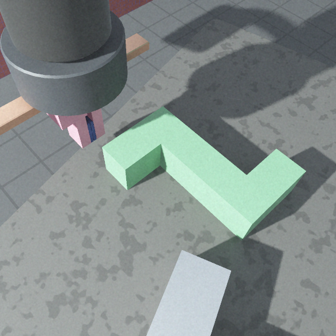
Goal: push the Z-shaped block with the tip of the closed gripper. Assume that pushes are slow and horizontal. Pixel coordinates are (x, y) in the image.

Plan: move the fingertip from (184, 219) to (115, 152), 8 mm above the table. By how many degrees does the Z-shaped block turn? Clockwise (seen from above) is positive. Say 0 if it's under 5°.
14
